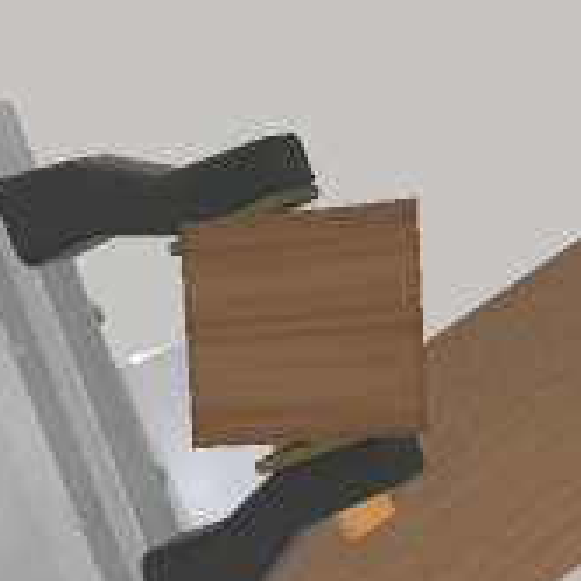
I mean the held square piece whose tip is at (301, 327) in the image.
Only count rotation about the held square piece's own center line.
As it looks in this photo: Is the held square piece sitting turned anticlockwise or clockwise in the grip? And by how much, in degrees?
Clockwise, 18 degrees
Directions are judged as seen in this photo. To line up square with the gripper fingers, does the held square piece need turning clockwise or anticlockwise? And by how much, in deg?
Anticlockwise, 18 degrees
